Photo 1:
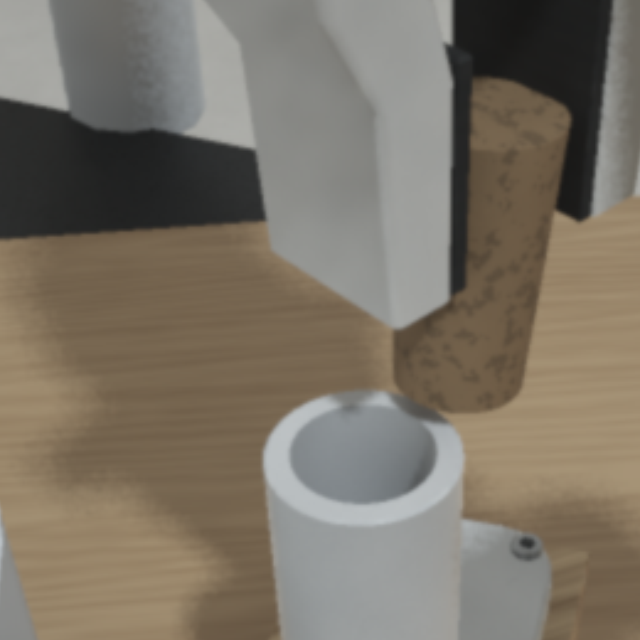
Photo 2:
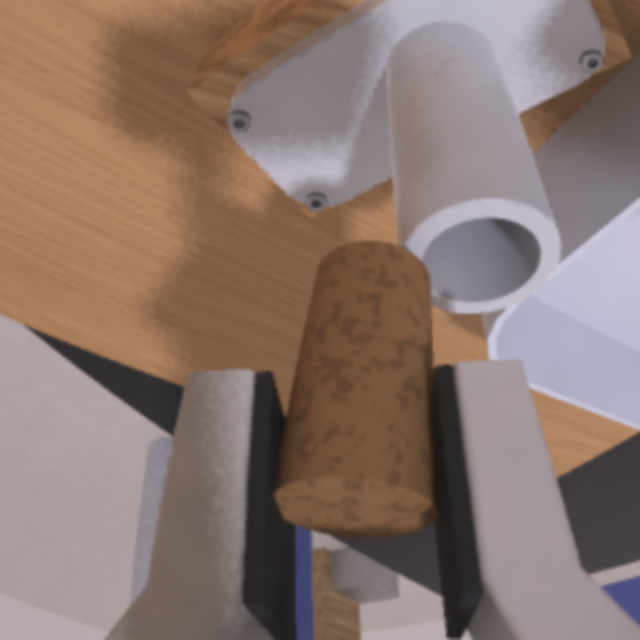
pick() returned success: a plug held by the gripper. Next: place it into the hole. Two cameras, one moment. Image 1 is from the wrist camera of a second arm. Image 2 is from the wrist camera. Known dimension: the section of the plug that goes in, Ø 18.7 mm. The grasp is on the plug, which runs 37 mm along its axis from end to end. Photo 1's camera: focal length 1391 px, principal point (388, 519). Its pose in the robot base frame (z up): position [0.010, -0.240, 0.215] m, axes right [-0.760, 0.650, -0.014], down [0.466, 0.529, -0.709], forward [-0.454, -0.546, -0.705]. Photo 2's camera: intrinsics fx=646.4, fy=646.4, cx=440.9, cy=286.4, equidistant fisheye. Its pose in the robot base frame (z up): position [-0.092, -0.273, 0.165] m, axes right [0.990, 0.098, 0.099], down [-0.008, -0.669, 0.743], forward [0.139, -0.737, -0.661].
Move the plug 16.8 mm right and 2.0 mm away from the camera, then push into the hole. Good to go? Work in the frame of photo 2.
No. Tilt the plug's back end 6 degrees right, pivoting on its leading end. Then make that move, and guide it straight in.
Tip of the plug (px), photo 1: (457, 375)
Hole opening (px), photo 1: (363, 452)
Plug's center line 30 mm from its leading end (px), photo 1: (479, 164)
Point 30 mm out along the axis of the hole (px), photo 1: (356, 253)
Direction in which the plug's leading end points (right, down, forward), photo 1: [-0.05, 0.76, 0.65]
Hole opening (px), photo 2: (481, 262)
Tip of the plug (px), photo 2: (373, 281)
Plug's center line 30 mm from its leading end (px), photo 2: (357, 463)
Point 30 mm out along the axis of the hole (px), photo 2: (513, 432)
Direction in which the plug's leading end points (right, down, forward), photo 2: [0.00, -0.75, 0.66]
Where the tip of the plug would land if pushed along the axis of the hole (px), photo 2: (372, 266)
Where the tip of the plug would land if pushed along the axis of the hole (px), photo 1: (457, 393)
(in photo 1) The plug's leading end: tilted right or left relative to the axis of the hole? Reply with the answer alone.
Left
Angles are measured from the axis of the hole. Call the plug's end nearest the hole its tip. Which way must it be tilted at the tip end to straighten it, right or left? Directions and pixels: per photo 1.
right
